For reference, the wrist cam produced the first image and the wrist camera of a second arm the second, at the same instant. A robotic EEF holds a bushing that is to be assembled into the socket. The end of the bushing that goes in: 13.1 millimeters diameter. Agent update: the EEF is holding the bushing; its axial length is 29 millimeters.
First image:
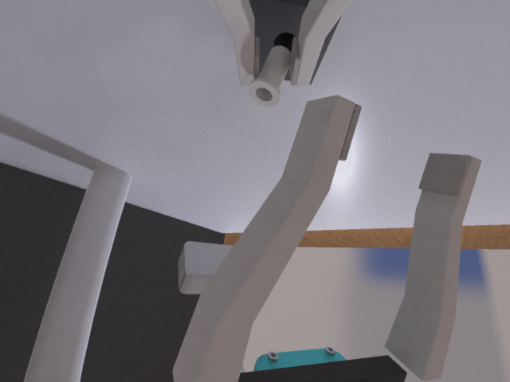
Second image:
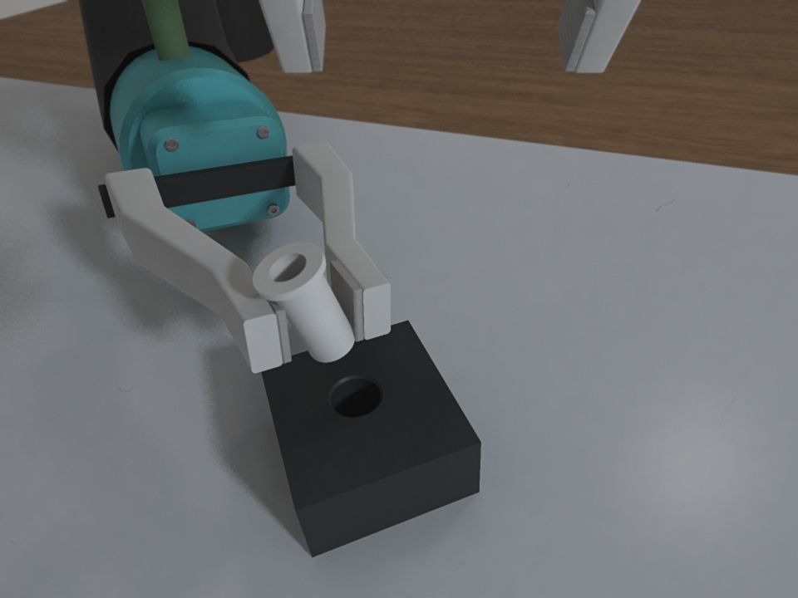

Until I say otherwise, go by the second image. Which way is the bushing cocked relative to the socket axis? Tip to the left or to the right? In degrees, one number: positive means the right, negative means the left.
+13
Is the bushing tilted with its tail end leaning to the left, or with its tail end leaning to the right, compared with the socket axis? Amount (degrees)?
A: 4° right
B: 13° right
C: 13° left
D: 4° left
C
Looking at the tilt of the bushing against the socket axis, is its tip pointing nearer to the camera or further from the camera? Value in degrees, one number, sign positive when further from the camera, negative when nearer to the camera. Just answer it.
+3
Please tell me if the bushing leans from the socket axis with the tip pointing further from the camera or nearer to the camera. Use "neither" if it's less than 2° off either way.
Further
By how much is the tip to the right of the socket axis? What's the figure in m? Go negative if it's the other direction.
-0.003
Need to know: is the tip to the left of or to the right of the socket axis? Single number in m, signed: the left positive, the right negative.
+0.003
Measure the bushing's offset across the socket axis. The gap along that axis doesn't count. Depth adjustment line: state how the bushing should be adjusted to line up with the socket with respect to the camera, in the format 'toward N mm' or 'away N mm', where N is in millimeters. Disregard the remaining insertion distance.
toward 5 mm
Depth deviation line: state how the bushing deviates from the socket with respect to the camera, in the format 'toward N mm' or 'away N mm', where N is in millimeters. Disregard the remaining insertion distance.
away 5 mm
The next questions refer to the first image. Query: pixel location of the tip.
(280, 56)
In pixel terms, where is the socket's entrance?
(285, 44)
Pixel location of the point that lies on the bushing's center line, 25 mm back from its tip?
(266, 89)
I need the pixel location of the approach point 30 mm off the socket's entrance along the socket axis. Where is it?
(281, 82)
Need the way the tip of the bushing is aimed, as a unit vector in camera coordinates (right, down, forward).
[0.35, -0.88, 0.33]
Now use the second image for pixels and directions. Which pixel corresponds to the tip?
(332, 342)
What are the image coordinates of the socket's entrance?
(355, 395)
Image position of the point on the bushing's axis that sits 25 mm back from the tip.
(293, 278)
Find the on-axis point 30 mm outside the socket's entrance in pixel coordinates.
(340, 315)
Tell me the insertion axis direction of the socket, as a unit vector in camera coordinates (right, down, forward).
[0.07, 0.77, 0.64]
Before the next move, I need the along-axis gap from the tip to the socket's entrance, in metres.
0.017 m
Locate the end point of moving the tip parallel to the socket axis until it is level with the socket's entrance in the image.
(340, 384)
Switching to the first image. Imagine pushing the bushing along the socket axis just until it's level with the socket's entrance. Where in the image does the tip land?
(283, 34)
